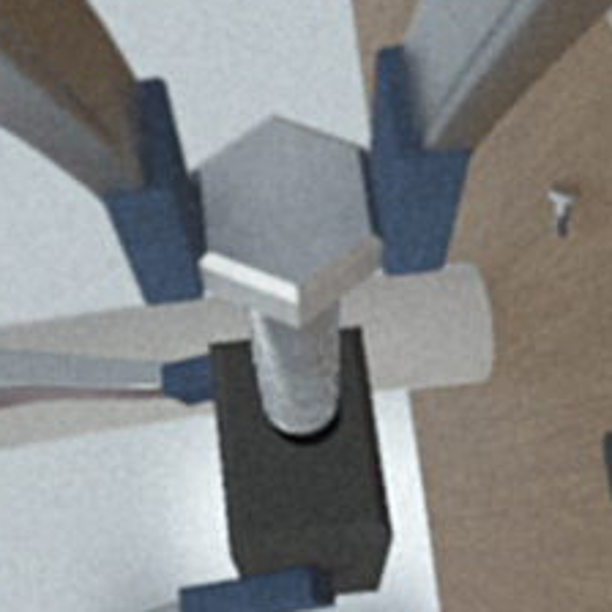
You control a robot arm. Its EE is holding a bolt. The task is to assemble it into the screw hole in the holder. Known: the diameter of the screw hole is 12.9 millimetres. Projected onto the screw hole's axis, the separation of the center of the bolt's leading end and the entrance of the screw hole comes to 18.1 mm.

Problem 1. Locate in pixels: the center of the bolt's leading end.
(300, 397)
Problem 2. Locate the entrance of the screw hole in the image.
(305, 410)
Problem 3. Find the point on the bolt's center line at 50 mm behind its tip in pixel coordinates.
(291, 288)
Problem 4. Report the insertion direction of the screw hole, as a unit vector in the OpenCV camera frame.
[0.09, 0.41, 0.91]
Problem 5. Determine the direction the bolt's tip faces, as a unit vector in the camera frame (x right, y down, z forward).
[0.09, 0.40, 0.91]
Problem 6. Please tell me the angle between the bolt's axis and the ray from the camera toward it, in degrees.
15.2°
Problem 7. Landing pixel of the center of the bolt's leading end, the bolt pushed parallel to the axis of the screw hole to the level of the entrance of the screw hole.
(302, 427)
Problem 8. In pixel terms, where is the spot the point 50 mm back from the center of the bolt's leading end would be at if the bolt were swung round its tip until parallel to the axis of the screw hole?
(292, 281)
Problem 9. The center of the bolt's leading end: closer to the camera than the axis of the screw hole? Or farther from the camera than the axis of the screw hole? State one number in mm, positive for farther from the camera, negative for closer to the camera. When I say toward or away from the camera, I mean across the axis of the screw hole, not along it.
-3
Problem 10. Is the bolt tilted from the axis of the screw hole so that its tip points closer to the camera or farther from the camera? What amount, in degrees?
farther, 1.1°
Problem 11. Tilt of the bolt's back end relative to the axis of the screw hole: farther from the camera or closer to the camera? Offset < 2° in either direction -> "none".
none
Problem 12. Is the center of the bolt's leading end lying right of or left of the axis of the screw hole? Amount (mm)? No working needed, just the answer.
left, 1 mm
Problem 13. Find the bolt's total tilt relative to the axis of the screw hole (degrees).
1.1°
